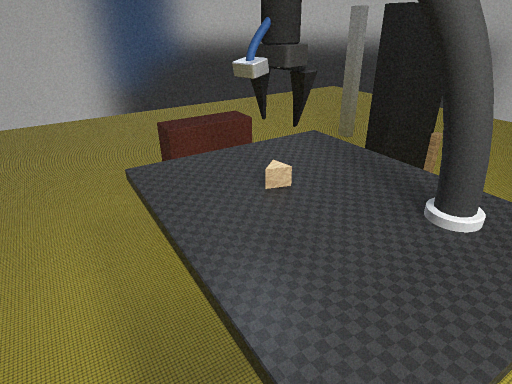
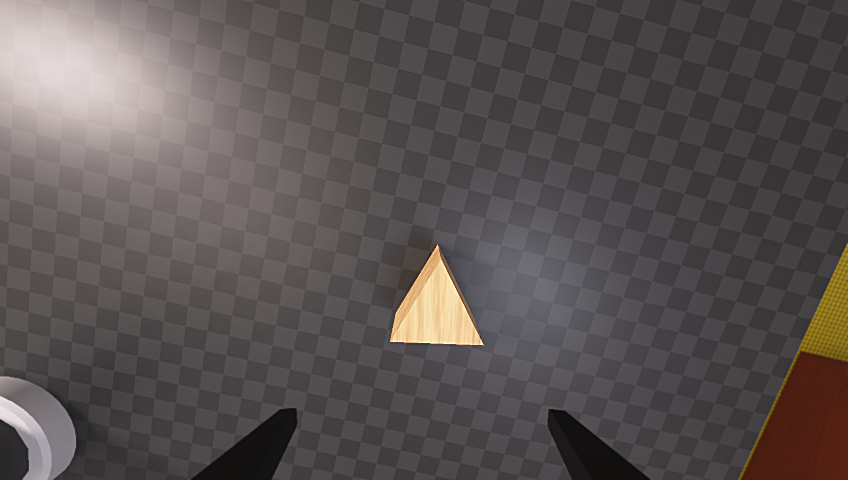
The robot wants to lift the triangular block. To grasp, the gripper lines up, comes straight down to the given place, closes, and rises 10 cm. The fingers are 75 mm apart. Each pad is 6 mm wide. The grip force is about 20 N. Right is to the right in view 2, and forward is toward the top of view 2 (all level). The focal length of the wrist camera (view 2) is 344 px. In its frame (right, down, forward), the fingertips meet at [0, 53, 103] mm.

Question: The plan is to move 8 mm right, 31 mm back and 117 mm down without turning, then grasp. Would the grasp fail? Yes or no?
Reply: Yes

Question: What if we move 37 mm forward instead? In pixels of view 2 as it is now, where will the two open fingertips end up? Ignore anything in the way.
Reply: [288, 297] and [556, 298]

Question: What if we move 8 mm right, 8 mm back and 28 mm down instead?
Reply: [346, 384] and [542, 385]

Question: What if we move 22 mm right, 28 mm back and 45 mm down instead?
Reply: [388, 404] and [558, 405]

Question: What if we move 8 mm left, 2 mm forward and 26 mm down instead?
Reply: [299, 362] and [500, 363]

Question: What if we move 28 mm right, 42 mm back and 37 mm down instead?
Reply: [400, 445] and [576, 446]

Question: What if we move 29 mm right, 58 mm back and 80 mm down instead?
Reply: [407, 412] and [542, 413]

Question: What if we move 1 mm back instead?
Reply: [297, 417] and [547, 418]
